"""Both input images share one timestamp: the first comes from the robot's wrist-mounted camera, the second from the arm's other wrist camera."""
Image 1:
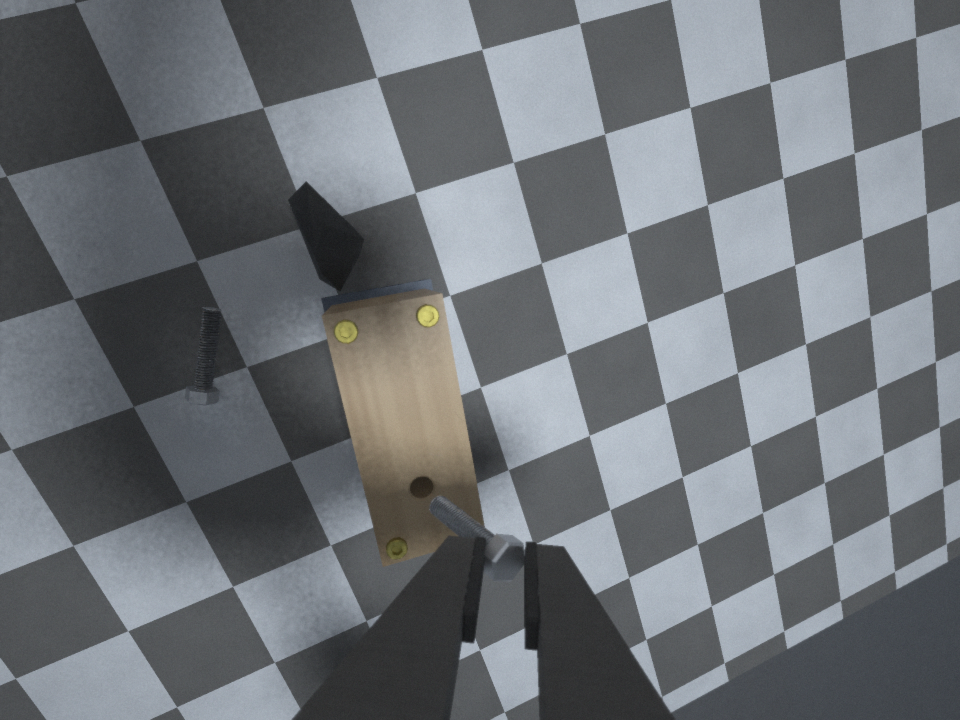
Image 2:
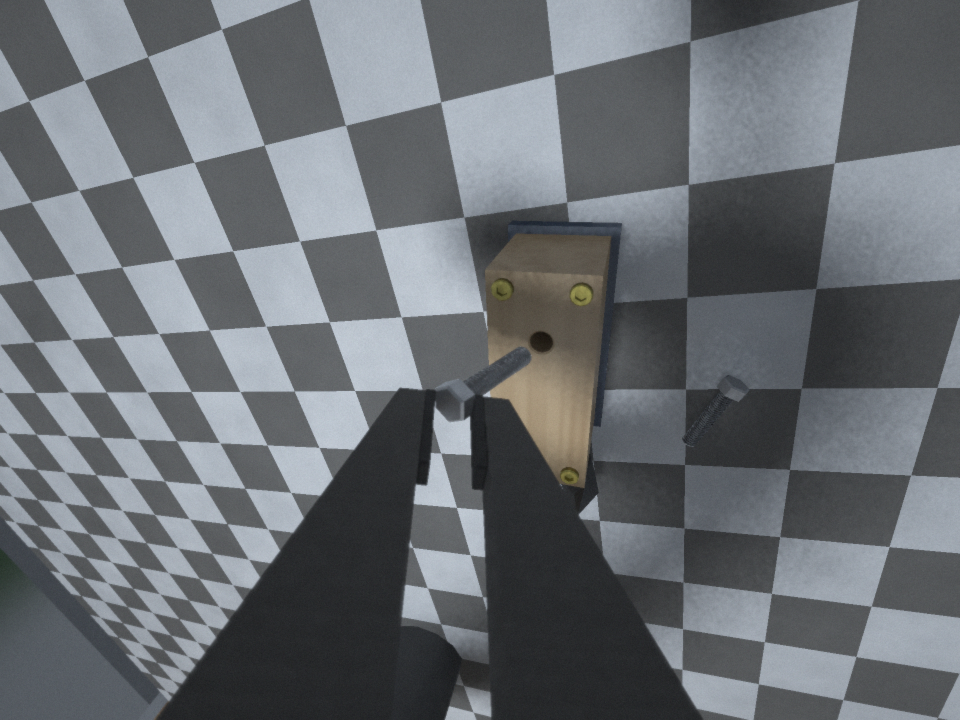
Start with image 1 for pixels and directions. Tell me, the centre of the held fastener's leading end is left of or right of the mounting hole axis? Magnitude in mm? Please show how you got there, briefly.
Tip at [437, 504], mounting hole at [421, 488]
Gap along the axis ≈ 10.8 mm
Pushed straight in, it lands at [432, 488]
Its miss has a component of 10.4 px right
Scale that way ≈ 3.27 px/mm
Offset = 10.4 / 3.27 = 3.2 mm
Final answer: right, 3.2 mm
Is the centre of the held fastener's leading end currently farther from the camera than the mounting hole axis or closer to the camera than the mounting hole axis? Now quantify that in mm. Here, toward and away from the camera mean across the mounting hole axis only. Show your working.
Image 1: tip at [437, 504], mounting hole at [421, 488]
Image 2: tip at [523, 355], mounting hole at [541, 342]
Let g be the gap along the axis, d the offset away from image 1's camera, and s the offset to the right in image 1
s ≈ 3.2 mm
In image 1 it looks 5.8 mm out along the axis: 0.45 g + 0.89 d - 0.02 s = 5.8
In image 2 it looks 5.3 mm out along the axis: 0.49 g - 0.81 d + 0.32 s = 5.3
Solving: g = 10.7 mm, d = 1.2 mm
Final answer: farther, 1.2 mm
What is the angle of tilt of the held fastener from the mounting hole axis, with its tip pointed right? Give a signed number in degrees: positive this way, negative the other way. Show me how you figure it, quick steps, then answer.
Tip at [437, 504]
30 mm back along its center line: [501, 555]
If it were straight, that would be at [457, 568]
The difference has a component of 46.0 px right
At about 4.34 px/mm, that's 46.0 / 4.34 = 10.6 mm
Its rear end leans asin(10.6 / 30) = 21° that way, so its tip points left
Final answer: -21
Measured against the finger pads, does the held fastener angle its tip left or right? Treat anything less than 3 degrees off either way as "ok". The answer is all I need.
left
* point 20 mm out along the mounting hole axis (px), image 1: [430, 521]
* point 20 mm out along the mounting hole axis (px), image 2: [528, 375]
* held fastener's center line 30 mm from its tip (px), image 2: [457, 399]
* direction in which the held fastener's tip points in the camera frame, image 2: [0.62, -0.37, 0.69]
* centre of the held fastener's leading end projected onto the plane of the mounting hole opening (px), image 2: [530, 339]
